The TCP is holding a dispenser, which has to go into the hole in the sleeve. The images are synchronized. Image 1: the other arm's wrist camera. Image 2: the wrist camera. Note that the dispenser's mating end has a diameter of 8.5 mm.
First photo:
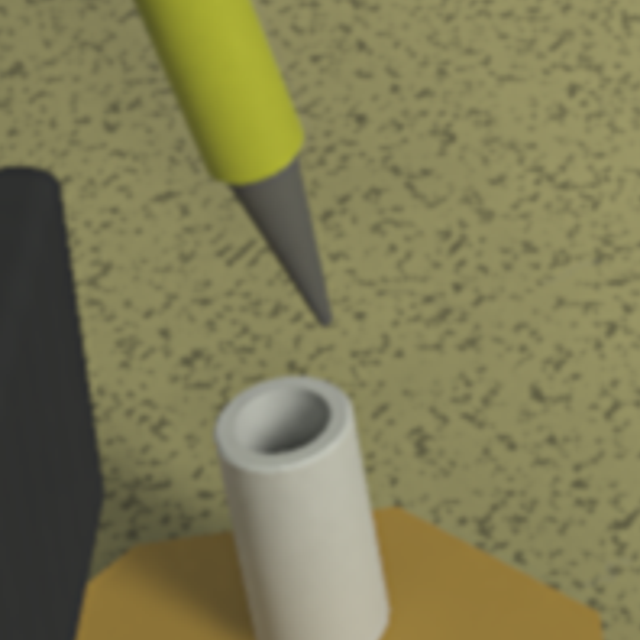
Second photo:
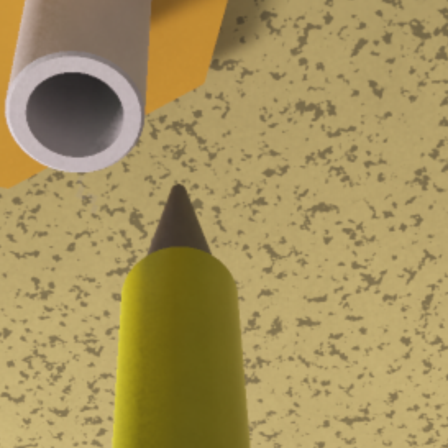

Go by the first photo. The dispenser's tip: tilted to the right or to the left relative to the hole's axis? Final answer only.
Right

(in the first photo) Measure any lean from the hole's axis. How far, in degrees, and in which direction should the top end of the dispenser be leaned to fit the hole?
10° to the right

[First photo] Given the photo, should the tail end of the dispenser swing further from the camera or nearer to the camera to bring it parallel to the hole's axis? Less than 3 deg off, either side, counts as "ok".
ok

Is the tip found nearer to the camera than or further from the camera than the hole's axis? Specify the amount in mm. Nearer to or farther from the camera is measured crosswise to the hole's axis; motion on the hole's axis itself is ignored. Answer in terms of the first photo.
Further, 12 mm

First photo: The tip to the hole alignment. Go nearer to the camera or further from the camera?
Nearer

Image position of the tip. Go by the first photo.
(325, 320)

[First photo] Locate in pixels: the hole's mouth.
(282, 420)

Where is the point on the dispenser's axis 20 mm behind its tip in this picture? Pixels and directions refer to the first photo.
(267, 179)

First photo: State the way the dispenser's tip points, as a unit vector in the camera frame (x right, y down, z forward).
[0.26, 0.84, 0.48]

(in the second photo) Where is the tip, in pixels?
(178, 191)

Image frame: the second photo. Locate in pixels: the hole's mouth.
(74, 115)

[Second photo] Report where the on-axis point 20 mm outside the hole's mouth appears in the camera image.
(61, 225)

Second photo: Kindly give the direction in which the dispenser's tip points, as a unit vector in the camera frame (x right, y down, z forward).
[0.00, -0.52, 0.85]

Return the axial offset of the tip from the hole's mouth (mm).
2 mm

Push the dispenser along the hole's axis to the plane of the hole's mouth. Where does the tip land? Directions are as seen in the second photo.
(178, 178)

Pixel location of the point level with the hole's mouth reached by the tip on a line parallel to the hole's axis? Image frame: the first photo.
(329, 338)
